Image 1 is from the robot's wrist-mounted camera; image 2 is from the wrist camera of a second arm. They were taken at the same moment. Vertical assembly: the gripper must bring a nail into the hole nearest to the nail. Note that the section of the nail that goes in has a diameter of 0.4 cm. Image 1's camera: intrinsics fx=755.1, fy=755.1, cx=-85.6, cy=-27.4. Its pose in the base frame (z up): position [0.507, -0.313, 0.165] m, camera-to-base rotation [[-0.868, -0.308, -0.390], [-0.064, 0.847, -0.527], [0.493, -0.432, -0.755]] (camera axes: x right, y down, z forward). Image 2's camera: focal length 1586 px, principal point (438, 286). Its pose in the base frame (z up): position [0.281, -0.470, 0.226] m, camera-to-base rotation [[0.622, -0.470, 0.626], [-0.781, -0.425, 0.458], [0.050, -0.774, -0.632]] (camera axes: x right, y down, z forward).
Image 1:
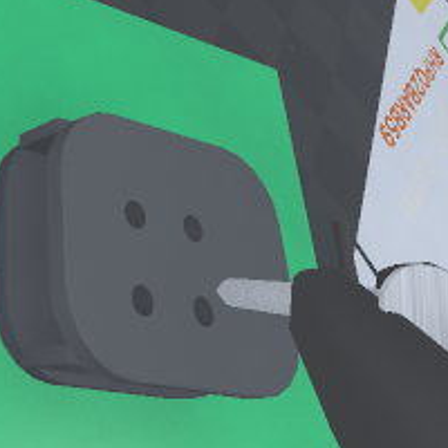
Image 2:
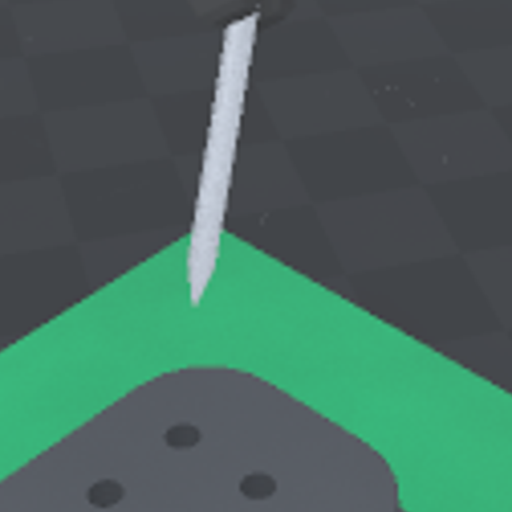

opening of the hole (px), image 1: (142, 300)
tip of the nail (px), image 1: (218, 290)
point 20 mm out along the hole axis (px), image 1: (229, 287)
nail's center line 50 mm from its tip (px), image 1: (407, 312)
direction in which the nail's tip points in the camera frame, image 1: [0.01, 0.35, 0.94]
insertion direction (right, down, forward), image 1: [-0.49, 0.43, 0.75]
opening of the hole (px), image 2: (183, 436)
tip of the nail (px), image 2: (194, 304)
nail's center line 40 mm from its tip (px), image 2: (240, 29)
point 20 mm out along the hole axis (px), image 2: (175, 336)
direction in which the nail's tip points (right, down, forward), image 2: [-0.19, 0.97, 0.15]
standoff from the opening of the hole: 22 mm
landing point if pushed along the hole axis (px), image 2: (201, 414)
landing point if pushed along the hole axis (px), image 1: (121, 304)

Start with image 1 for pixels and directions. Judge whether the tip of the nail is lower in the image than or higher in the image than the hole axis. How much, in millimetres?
0 mm

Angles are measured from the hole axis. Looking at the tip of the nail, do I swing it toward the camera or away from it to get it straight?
Toward

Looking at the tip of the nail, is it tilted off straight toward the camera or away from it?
Away

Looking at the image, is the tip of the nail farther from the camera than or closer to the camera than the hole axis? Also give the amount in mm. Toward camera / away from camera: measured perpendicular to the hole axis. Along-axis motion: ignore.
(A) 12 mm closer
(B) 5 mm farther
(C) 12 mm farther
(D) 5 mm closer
D

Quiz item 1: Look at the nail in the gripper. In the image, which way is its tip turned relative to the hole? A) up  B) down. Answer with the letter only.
A

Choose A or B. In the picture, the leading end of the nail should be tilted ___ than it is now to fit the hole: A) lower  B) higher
A
